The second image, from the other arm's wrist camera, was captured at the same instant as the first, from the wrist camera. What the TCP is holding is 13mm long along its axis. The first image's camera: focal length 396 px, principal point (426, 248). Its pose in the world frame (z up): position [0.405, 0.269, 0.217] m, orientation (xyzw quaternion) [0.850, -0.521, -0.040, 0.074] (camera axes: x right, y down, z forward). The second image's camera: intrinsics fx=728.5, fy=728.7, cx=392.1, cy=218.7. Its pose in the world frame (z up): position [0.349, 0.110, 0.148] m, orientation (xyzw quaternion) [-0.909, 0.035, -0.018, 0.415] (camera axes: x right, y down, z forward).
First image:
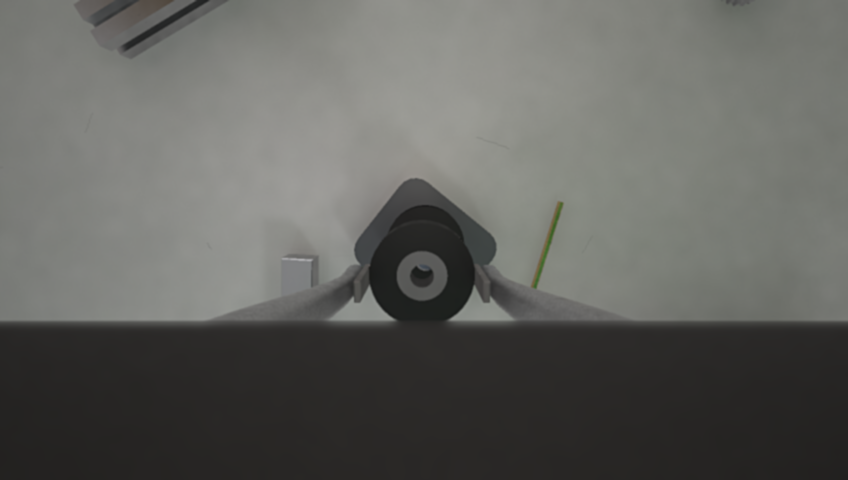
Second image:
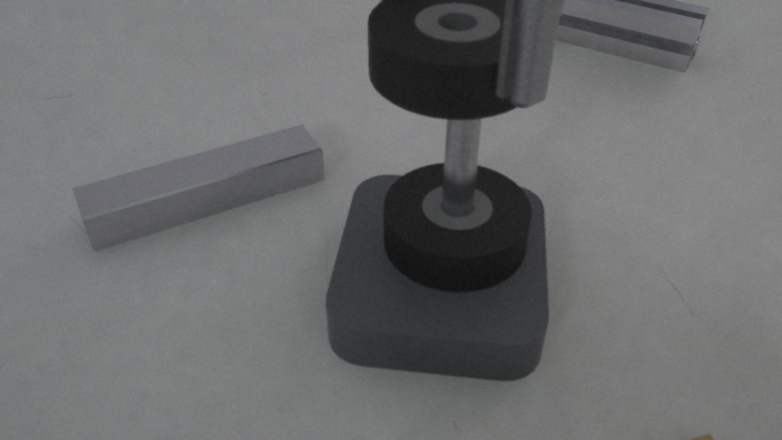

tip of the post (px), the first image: (425, 260)
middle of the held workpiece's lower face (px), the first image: (422, 268)
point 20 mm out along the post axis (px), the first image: (426, 272)
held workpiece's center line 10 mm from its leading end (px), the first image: (422, 274)
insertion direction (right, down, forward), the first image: [-0.01, -0.17, 0.99]
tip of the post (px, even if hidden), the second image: (467, 80)
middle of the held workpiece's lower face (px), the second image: (454, 75)
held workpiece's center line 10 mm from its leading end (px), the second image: (456, 34)
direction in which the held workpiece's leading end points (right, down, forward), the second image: [0.00, 0.76, 0.65]
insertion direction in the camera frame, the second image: [0.00, 0.76, 0.65]
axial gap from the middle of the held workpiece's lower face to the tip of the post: 1 mm
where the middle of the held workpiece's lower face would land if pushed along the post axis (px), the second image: (453, 80)
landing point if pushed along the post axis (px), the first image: (422, 267)
